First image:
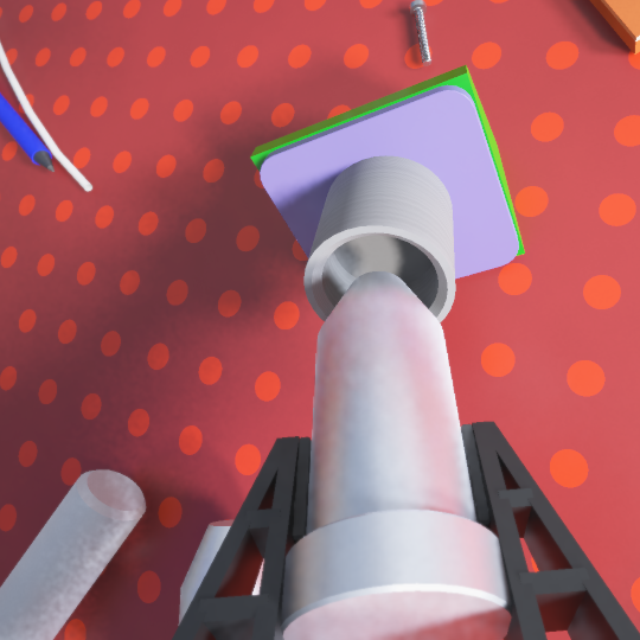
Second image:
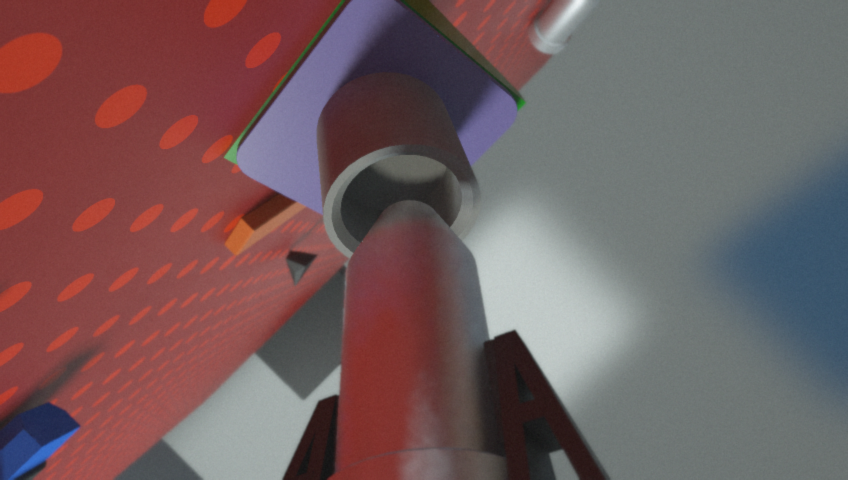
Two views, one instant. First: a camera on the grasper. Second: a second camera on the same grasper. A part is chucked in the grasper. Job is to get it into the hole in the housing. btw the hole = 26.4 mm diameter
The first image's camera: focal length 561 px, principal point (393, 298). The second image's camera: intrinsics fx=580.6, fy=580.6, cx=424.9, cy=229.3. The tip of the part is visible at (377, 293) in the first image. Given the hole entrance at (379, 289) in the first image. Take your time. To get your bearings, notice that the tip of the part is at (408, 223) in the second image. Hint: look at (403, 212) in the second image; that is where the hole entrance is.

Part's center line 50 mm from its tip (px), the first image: (391, 512)
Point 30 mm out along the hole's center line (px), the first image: (366, 394)
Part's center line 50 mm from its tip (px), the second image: (422, 450)
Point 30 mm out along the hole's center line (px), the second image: (430, 319)
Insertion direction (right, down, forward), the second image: [-0.18, -0.65, 0.74]
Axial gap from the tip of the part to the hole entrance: 2.8 mm
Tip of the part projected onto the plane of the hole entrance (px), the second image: (406, 215)
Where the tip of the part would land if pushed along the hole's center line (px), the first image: (378, 285)
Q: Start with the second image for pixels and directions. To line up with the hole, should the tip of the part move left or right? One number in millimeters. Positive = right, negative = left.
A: -0.4
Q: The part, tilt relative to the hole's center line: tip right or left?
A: Right
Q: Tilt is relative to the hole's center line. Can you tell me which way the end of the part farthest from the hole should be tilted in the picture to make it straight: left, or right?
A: Right
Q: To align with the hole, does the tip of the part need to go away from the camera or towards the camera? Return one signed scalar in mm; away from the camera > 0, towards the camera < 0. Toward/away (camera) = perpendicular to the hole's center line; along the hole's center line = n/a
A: -1.1
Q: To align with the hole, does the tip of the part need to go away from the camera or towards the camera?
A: Towards
